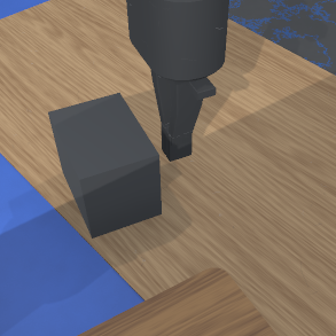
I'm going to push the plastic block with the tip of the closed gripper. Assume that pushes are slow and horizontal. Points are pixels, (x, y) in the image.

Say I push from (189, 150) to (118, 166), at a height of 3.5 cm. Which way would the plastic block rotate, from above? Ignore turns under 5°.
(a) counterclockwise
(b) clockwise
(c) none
b
